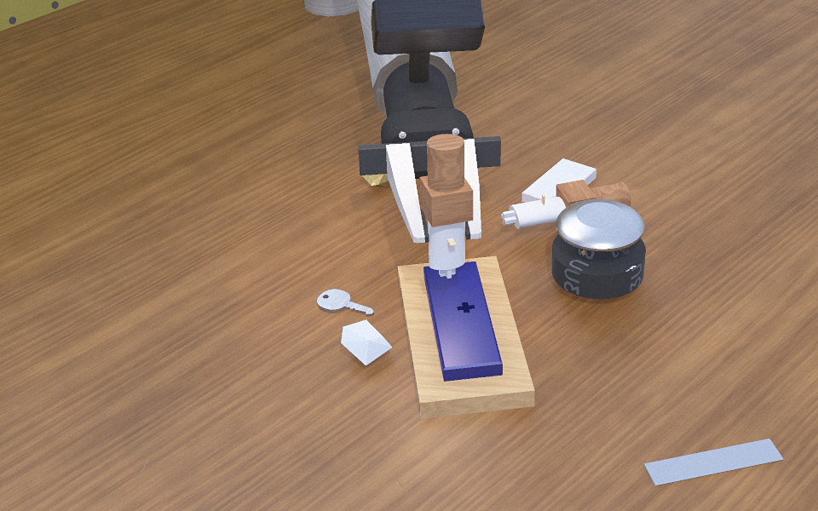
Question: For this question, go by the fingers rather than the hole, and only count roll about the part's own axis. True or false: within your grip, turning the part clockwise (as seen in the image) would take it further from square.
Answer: False
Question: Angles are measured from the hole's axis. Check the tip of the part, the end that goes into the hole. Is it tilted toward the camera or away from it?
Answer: Toward the camera
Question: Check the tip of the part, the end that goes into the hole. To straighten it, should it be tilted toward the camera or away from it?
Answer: Away from it
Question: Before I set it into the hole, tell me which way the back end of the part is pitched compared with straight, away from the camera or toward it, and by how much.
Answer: Away from the camera by 2°
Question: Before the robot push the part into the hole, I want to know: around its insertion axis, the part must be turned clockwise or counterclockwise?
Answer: Clockwise
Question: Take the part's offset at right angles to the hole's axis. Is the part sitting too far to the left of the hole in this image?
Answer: Yes
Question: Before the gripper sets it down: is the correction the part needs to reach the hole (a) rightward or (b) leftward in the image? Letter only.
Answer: a
